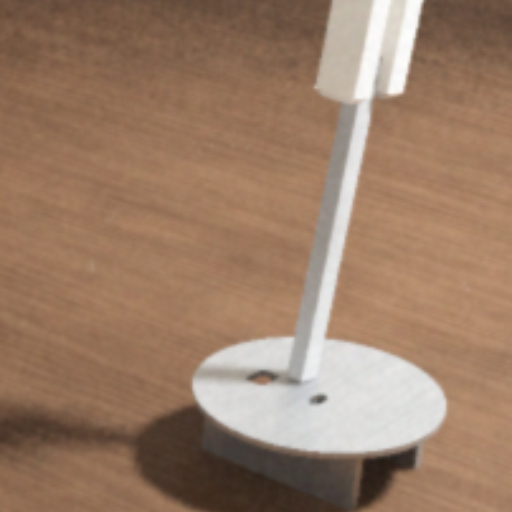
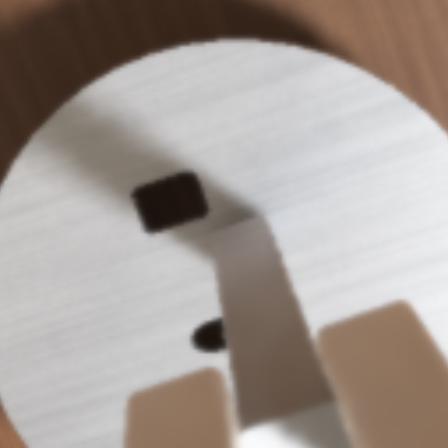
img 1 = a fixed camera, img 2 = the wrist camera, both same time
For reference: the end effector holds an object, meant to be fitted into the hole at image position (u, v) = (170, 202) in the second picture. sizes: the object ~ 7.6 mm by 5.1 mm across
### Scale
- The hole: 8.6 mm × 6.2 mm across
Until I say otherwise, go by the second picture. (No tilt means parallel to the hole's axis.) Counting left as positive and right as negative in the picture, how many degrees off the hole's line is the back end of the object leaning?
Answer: -8°
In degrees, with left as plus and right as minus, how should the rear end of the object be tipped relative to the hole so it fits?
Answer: +8°
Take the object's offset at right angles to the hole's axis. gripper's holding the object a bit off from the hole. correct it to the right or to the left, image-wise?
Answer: to the left
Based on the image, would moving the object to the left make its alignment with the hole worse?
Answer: No
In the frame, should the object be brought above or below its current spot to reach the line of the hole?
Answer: Above
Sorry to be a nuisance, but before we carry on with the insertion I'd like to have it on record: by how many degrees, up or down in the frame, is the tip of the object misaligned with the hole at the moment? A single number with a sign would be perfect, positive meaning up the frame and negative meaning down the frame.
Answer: -3°
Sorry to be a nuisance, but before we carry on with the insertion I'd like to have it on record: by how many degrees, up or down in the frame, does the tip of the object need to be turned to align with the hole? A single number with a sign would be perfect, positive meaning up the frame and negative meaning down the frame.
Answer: +3°
